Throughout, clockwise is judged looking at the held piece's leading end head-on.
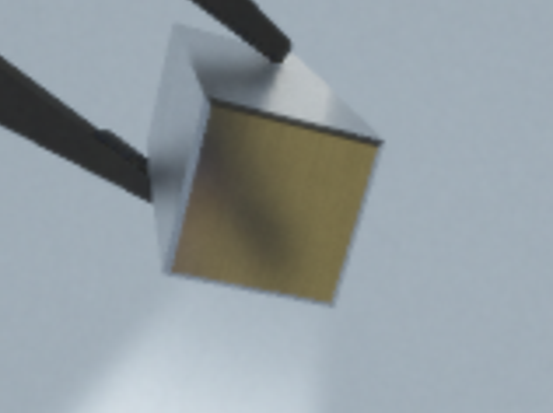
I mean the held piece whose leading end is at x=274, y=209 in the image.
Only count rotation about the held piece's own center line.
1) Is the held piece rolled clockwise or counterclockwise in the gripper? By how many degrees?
19° counterclockwise
